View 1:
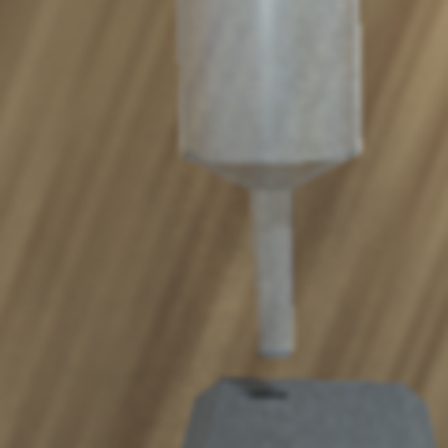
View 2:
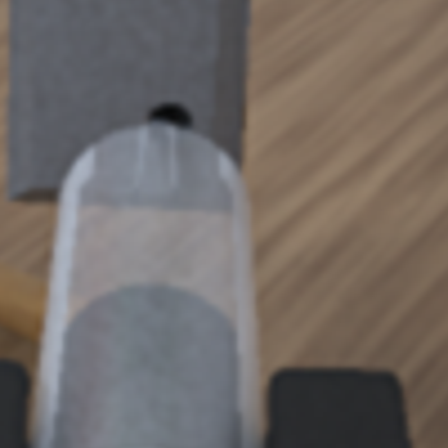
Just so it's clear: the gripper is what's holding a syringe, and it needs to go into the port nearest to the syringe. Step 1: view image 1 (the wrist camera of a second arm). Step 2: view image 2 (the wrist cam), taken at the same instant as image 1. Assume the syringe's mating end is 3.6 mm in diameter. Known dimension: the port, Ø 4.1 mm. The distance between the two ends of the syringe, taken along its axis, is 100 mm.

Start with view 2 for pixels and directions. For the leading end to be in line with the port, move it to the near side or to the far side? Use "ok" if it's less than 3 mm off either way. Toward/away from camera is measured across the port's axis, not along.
ok
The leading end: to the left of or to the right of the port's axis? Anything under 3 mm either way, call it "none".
none
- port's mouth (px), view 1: (263, 394)
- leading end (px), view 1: (274, 353)
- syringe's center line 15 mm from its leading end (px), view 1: (271, 175)
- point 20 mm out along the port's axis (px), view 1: (271, 158)
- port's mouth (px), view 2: (169, 124)
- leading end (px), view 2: (157, 135)
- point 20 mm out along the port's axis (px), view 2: (154, 215)
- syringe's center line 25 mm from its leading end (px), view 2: (153, 257)
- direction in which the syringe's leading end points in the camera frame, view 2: [-0.03, -0.27, 0.96]
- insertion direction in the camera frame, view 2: [0.02, -0.26, 0.97]
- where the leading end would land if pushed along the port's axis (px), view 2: (160, 120)
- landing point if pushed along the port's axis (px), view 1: (273, 395)
